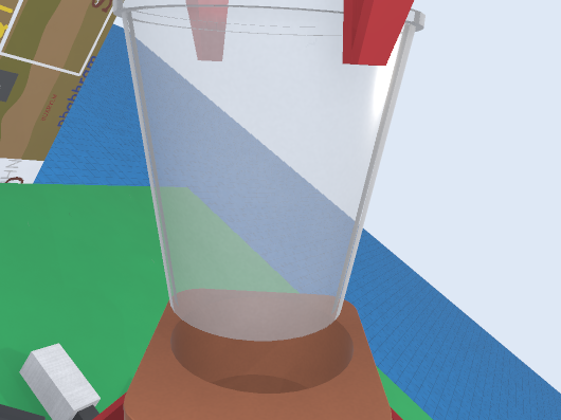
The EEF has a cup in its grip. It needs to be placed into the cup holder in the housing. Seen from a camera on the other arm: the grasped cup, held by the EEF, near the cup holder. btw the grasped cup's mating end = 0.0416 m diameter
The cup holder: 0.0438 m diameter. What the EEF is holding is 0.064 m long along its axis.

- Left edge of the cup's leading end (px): (171, 292)
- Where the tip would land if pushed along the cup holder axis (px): (254, 328)
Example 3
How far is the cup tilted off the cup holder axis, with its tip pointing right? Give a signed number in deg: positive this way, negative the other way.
0
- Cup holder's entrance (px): (262, 336)
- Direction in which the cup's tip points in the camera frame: [-0.05, 0.95, 0.30]
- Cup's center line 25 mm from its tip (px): (260, 197)
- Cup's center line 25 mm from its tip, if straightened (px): (260, 197)
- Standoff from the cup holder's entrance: 8.8 mm
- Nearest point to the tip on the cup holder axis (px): (263, 304)
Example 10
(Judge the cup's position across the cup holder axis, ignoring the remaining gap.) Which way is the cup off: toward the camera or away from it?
Away from the camera, 4.0 mm.
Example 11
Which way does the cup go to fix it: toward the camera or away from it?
Toward the camera, 4.0 mm.
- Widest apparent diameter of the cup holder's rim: 183 px
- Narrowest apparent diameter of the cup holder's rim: 95 px
